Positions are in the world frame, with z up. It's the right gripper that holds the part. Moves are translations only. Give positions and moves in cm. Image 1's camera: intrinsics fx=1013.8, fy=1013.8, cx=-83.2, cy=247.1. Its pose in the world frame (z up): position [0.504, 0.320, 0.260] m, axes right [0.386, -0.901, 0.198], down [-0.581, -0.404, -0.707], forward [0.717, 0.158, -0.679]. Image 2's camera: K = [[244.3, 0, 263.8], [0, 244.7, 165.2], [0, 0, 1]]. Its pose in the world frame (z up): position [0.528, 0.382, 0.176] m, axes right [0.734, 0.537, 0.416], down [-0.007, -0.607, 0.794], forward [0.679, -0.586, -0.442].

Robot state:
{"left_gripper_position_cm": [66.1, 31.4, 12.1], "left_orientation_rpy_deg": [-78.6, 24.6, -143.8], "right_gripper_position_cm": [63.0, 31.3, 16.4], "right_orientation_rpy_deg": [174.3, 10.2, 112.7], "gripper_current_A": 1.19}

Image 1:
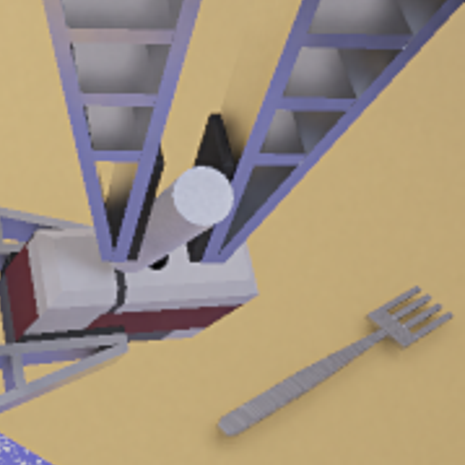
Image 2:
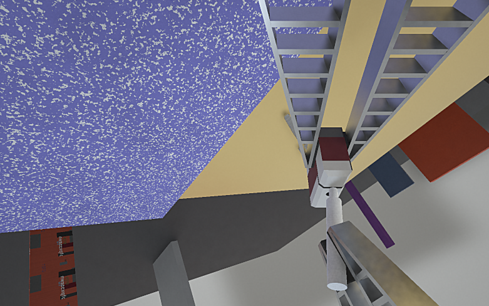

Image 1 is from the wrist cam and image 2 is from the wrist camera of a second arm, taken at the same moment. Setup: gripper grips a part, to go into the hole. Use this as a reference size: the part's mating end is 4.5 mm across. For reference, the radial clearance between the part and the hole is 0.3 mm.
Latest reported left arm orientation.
[-78.6, 24.6, -143.8]
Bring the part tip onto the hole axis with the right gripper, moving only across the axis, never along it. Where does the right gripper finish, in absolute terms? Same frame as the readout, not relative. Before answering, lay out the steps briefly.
Now at [63.0, 31.3, 16.4]
Move by [0.4, -0.6, 0.1]
x: 63.0 + 0.4 = 63.4
y: 31.3 - 0.6 = 30.7
z: 16.4 + 0.1 = 16.5
Answer: [63.4, 30.7, 16.5]
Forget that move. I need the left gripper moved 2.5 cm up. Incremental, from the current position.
[0.0, 0.0, 2.5]
